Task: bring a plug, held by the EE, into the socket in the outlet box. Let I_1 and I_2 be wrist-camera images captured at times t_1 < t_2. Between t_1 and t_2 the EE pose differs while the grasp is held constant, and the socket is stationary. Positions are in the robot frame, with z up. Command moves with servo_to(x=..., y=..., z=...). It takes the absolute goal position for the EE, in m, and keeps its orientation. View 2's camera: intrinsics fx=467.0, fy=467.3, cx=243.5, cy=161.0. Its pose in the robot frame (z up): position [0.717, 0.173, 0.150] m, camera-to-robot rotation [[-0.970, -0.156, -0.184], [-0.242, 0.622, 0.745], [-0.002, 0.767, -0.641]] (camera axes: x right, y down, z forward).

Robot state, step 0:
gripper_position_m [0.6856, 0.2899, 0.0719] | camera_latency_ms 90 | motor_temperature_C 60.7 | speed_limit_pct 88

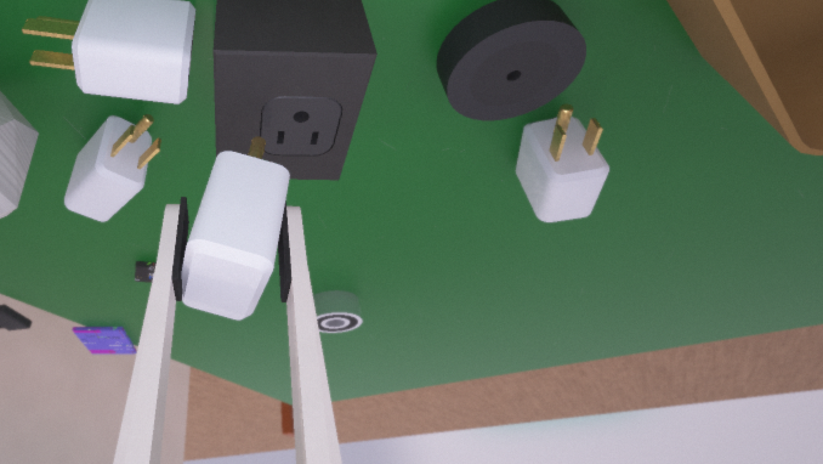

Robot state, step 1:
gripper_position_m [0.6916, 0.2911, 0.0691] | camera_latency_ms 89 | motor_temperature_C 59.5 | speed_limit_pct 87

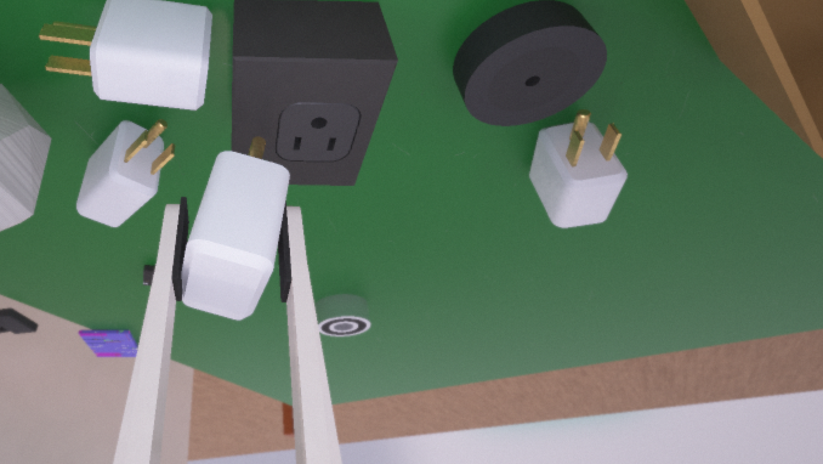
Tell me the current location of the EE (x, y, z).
[0.6916, 0.2911, 0.0691]

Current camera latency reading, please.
89 ms
